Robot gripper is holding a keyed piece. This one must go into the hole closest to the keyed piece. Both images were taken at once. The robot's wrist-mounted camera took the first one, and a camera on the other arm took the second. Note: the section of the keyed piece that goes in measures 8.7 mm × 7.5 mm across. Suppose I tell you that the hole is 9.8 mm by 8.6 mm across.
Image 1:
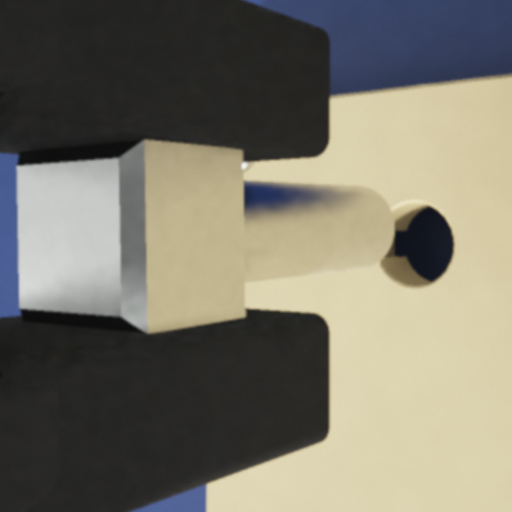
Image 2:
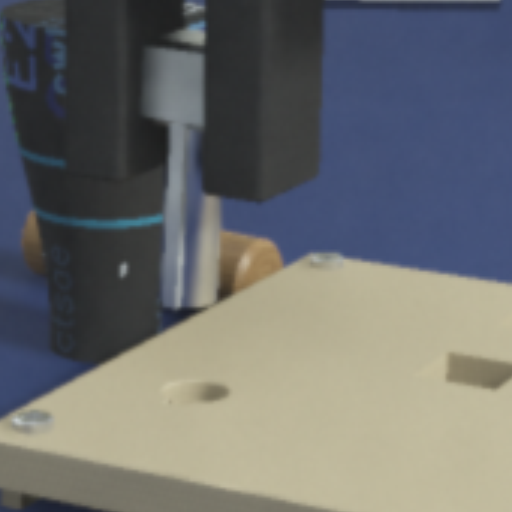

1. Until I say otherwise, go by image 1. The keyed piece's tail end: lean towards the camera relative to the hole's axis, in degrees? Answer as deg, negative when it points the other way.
1
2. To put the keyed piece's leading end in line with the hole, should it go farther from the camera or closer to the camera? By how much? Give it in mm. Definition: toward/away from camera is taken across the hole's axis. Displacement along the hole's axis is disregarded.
Farther, 0.4 mm
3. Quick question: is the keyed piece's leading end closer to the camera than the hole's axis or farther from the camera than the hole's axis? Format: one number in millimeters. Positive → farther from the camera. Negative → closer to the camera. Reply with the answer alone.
-0.4
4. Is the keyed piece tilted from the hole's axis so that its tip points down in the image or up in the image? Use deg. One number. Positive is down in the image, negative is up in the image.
-1
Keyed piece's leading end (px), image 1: (356, 227)
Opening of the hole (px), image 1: (413, 244)
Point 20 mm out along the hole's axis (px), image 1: (304, 246)
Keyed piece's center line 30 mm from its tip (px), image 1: (118, 235)
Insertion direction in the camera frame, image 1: [0.62, 0.00, 0.79]
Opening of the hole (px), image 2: (196, 391)
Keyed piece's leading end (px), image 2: (187, 298)
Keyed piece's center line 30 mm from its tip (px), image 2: (198, 70)
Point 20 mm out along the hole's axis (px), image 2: (198, 242)
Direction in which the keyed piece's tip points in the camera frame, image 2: [-0.06, 0.97, 0.25]
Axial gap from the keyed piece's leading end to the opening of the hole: 12.2 mm
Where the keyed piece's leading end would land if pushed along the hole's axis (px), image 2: (186, 388)
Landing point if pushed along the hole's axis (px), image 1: (417, 228)
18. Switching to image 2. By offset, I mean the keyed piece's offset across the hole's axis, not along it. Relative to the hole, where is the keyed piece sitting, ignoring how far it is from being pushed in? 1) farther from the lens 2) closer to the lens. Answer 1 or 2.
1
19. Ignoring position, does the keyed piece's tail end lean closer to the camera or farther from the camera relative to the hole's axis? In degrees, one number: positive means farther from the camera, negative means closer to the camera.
1
